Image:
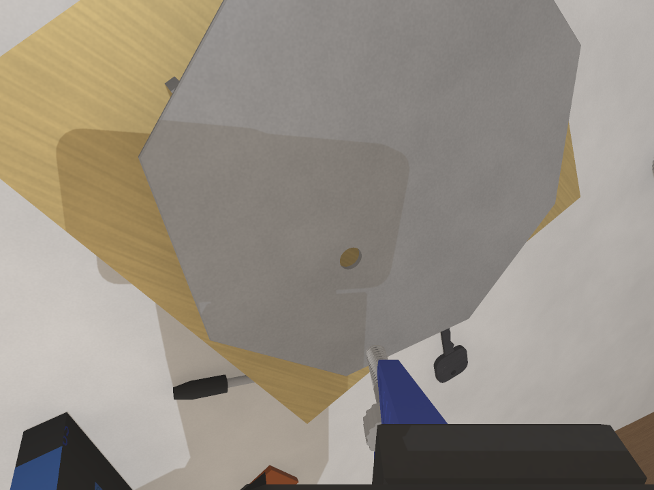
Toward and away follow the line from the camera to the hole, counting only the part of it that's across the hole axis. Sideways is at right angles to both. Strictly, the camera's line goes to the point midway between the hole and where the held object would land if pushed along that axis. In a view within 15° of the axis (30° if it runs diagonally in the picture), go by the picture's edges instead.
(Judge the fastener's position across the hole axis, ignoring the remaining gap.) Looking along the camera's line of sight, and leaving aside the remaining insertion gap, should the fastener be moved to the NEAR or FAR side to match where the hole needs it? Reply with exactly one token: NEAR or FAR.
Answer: NEAR
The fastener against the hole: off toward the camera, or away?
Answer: away
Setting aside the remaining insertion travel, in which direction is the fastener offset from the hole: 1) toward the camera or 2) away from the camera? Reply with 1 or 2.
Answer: 2
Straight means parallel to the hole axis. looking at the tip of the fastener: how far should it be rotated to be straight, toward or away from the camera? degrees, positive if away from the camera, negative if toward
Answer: -12.7°
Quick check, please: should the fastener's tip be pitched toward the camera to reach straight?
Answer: Yes
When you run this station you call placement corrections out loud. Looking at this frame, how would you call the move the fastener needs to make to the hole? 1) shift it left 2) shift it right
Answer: 2
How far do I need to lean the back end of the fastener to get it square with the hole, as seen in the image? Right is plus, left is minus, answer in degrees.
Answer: 16.3°
